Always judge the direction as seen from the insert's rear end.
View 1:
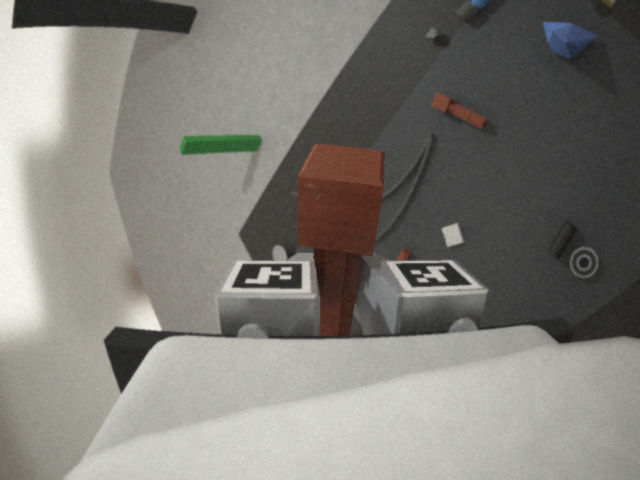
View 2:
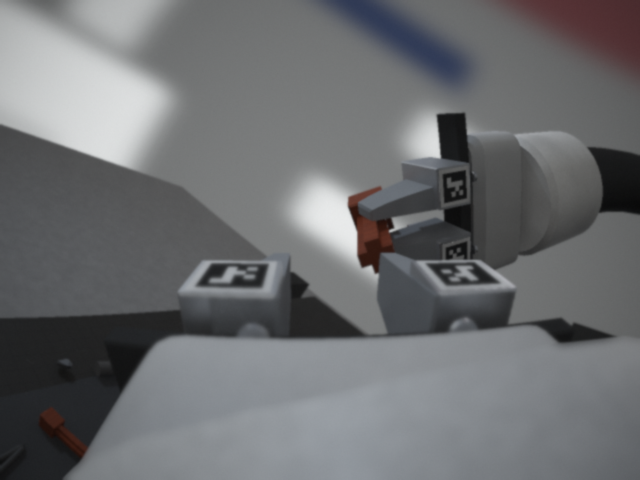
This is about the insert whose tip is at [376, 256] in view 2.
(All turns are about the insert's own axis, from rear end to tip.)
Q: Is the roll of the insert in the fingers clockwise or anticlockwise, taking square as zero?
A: Clockwise

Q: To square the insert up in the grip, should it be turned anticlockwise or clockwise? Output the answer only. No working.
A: Anticlockwise
